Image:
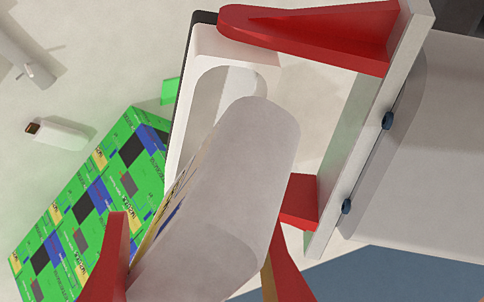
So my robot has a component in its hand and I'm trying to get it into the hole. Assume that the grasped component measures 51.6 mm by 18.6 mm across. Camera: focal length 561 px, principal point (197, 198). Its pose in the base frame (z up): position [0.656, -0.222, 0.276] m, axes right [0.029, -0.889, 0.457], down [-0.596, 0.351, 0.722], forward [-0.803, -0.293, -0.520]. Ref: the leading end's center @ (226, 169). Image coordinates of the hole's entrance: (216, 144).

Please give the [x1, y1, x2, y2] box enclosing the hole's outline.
[173, 65, 267, 206]

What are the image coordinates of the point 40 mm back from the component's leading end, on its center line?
(175, 291)

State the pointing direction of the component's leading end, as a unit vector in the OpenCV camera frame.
[0.30, -0.67, 0.68]

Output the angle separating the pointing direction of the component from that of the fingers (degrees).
19°

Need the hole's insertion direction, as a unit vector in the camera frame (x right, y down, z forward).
[-0.03, -0.72, 0.69]

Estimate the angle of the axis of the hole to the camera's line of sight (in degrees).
41°

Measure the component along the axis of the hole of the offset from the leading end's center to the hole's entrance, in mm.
18 mm

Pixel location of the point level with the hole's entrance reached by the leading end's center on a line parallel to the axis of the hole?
(222, 125)

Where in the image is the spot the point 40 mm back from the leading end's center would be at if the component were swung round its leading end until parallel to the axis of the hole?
(238, 301)

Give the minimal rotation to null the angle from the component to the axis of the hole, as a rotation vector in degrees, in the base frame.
[19, -2, -2]

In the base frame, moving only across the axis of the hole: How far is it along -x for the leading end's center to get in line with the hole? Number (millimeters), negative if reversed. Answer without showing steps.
+7

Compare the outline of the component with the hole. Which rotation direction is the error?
Clockwise

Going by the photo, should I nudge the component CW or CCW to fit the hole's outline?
Nudge it 16° CCW.

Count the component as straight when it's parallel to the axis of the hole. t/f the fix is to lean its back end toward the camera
false

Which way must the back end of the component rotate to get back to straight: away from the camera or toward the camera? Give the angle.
Away from the camera, 3°

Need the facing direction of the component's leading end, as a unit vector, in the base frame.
[-0.13, -0.70, -0.70]

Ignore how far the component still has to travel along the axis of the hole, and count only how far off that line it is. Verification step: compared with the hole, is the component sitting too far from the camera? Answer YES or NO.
NO

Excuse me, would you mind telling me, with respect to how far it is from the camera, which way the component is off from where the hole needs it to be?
Too near the camera

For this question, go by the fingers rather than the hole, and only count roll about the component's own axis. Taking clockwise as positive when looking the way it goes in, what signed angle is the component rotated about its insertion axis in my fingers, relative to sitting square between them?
28°

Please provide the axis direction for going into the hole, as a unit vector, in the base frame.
[-0.13, -0.43, -0.89]

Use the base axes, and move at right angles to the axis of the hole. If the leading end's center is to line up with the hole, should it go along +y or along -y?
+y

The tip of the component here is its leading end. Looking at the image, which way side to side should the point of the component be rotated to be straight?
Left

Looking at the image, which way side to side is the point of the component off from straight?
Right

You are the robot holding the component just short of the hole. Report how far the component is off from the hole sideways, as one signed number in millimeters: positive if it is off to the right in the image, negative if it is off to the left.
+2 mm

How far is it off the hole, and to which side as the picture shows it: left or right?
2 mm to the right

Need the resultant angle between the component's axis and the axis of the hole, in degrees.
19°
